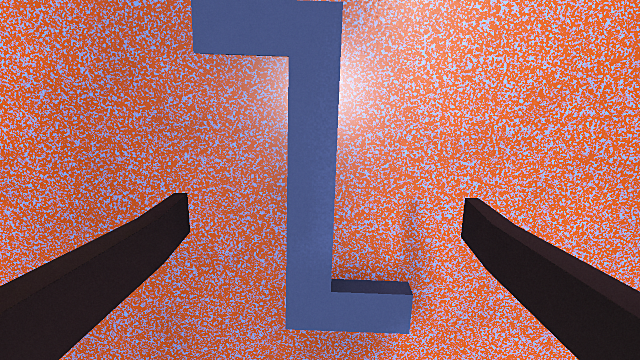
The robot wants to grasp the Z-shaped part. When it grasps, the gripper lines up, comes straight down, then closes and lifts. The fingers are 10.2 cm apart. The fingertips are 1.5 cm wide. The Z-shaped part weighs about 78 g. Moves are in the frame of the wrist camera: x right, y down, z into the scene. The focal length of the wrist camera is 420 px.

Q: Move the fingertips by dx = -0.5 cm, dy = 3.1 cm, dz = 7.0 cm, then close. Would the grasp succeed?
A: Yes

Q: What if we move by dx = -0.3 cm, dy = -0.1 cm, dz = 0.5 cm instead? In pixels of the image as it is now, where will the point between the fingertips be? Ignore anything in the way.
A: (317, 210)

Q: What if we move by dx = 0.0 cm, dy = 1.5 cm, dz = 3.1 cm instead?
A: (323, 242)

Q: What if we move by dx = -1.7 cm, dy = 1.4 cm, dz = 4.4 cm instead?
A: (288, 236)

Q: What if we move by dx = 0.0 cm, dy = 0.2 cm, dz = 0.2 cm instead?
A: (325, 219)

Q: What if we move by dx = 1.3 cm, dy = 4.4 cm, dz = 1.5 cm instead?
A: (356, 321)

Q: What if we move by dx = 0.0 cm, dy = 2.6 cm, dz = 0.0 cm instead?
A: (325, 286)

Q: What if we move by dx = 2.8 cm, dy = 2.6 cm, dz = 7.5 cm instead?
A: (373, 251)
